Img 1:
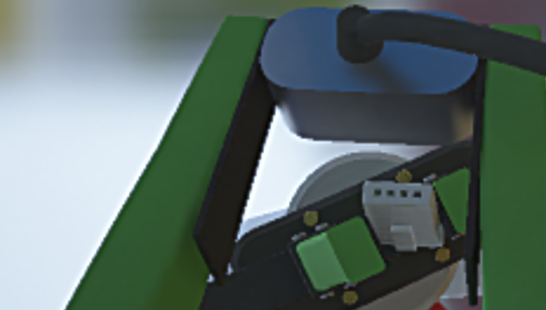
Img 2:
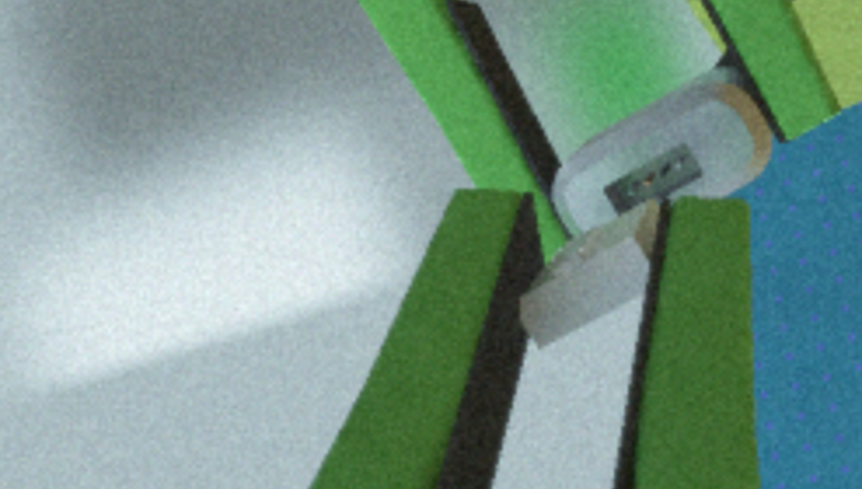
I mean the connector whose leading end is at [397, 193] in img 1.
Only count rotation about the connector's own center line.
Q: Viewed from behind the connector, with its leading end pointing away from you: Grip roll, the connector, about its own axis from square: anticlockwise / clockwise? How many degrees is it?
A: Anticlockwise, 31°

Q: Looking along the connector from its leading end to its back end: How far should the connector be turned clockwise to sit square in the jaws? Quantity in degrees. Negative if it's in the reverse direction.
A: -31

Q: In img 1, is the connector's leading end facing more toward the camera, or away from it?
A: Toward
